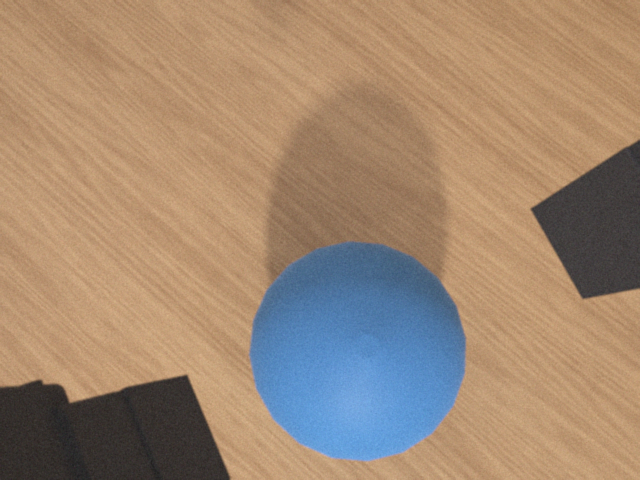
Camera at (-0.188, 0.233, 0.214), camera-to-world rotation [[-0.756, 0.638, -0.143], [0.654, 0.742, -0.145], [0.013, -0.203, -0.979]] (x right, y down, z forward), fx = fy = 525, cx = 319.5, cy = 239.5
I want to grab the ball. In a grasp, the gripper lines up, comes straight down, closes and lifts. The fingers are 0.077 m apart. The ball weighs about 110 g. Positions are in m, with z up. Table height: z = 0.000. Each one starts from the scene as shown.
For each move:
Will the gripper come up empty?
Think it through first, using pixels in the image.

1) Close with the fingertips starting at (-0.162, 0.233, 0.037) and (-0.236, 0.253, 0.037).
Open fingertips: (252, 402) and (460, 298)
Their height above the table: 0.037 m
Way in: clear.
The fingers overlap it by 0.034 m from their tips.
Width at the pads: 0.070 m
Once gripped, the pads press on it about 5° from head-on.
Weight: about 110 g
Center of mass: (356, 346), 0.002 m horizontally from the middle of where it's gripped
The pads can hold that.
Answer: No.

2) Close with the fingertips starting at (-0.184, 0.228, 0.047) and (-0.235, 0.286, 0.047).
Open fingertips: (292, 342) and (538, 377)
Their height above the table: 0.047 m
Way in: a finger hits the ball at (290, 327).
Answer: Yes.
